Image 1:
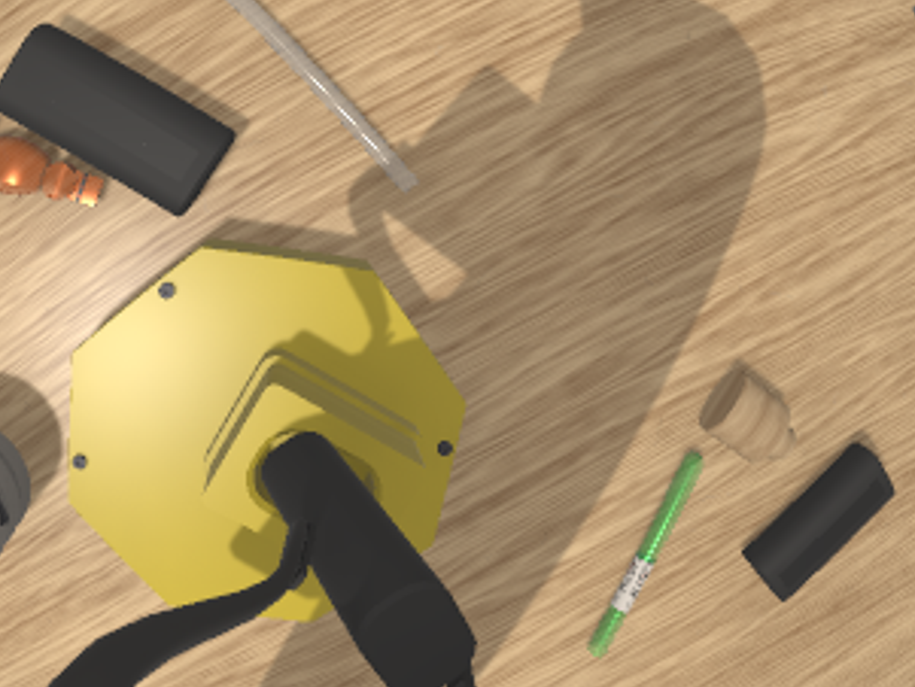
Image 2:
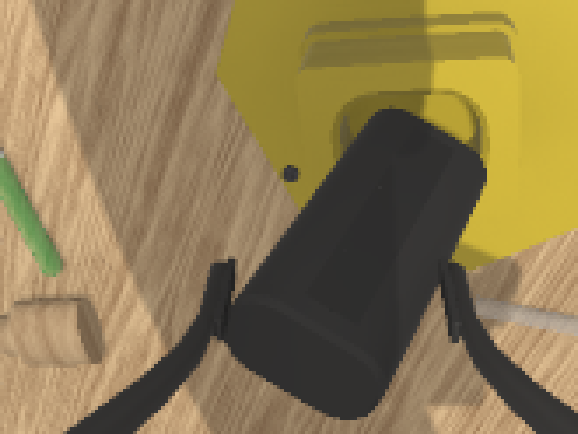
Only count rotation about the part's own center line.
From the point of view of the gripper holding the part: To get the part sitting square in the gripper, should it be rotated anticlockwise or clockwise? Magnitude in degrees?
21 degrees anticlockwise

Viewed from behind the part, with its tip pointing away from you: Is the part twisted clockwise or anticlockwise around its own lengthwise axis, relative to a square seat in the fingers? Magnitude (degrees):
21 degrees clockwise

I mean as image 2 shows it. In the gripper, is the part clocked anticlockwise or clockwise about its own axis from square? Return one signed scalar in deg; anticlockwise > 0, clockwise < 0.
-21

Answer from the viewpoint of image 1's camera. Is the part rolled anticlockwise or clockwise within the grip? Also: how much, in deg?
21 degrees clockwise
